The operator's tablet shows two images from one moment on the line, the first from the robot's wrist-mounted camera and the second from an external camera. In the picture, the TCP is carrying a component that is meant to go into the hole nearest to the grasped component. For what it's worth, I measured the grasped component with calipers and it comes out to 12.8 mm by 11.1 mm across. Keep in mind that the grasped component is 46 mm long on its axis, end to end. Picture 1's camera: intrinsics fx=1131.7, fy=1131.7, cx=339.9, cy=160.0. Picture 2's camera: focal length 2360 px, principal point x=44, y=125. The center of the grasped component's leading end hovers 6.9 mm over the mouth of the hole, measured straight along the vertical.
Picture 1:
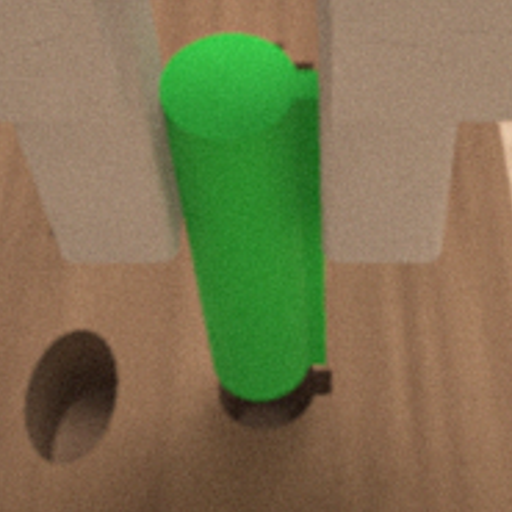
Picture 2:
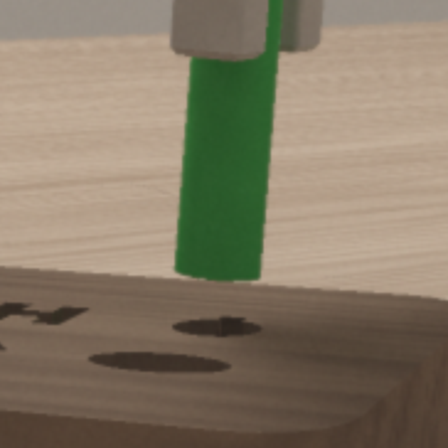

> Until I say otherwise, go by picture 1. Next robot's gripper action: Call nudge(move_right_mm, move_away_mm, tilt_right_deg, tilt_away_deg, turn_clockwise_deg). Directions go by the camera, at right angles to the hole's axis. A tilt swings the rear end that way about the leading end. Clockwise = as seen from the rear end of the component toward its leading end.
nudge(0.1, 0.0, -1, 4, -2)
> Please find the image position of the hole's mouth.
x=267, y=384
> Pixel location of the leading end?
x=261, y=354
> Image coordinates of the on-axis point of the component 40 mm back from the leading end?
x=234, y=133
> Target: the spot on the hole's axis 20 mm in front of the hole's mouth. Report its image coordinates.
x=251, y=288
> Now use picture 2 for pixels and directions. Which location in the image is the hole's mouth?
x=217, y=327
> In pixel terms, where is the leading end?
x=217, y=274
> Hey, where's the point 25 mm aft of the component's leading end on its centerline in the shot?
x=232, y=78
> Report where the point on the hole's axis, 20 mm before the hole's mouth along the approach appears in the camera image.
x=218, y=171
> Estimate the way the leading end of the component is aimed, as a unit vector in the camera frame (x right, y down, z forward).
[-0.07, 0.99, 0.11]
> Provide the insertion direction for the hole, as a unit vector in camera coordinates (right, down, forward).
[0.00, 0.99, 0.11]
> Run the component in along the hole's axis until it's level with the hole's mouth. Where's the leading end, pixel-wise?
x=216, y=327
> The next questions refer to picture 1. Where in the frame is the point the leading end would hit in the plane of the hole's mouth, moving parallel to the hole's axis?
x=266, y=384
